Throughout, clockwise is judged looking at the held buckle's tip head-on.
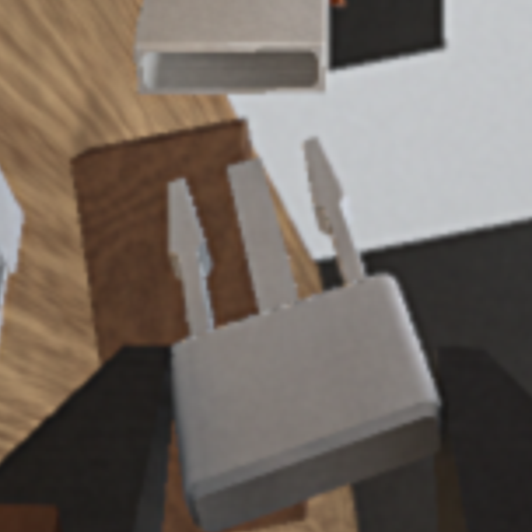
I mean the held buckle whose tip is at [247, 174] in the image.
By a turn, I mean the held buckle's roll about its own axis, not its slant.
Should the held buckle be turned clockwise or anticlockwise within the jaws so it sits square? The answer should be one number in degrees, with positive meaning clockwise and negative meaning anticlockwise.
-11
